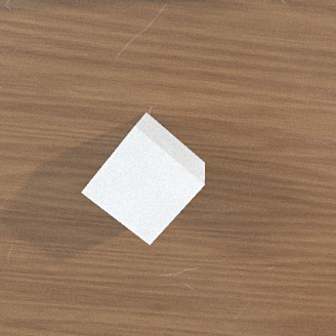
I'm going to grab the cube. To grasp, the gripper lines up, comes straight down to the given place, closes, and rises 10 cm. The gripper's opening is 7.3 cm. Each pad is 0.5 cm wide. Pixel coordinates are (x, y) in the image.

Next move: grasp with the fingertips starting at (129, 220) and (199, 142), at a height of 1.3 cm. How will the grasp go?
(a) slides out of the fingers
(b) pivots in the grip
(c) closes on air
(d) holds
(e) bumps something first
d
